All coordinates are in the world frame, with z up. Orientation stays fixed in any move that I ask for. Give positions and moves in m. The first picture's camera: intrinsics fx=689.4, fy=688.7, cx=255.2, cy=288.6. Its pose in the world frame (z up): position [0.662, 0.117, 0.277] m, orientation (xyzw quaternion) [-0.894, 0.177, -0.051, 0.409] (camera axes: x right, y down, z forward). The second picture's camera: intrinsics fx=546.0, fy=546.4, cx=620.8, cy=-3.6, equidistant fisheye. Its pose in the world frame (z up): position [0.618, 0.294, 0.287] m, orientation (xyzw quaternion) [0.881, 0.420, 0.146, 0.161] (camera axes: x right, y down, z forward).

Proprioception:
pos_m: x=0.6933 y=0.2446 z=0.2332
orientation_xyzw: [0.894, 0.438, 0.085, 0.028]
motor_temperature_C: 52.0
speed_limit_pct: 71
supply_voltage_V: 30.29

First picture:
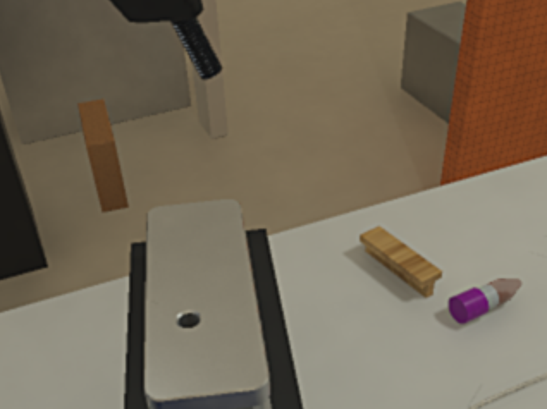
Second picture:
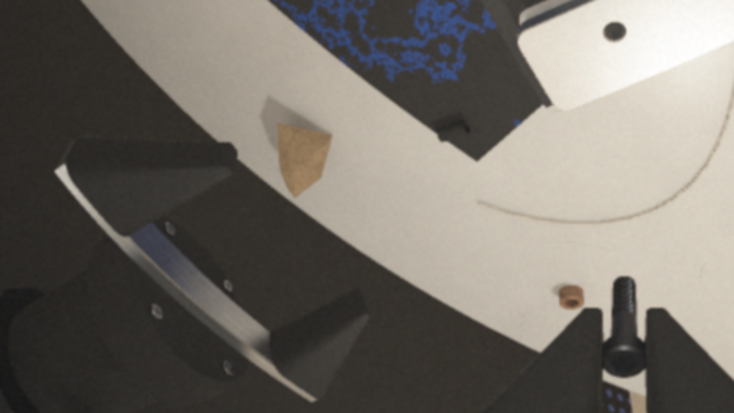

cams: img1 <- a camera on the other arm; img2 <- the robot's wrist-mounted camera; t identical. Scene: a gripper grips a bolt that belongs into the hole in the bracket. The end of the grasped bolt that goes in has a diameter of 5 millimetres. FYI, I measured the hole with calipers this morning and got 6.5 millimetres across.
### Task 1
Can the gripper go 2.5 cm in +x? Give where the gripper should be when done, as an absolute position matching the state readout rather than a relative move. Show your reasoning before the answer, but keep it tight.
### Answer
Now at x=0.6933 y=0.2446 z=0.2332
Move by x=0.0250 y=0.0000 z=0.0000
x: 0.6933 + 0.0250 = 0.7183
y: 0.2446 + 0.0000 = 0.2446
z: 0.2332 + 0.0000 = 0.2332
Answer: x=0.7183 y=0.2446 z=0.2332
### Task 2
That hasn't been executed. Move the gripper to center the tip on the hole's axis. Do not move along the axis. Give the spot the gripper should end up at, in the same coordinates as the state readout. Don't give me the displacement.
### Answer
x=0.6837 y=0.2607 z=0.2332
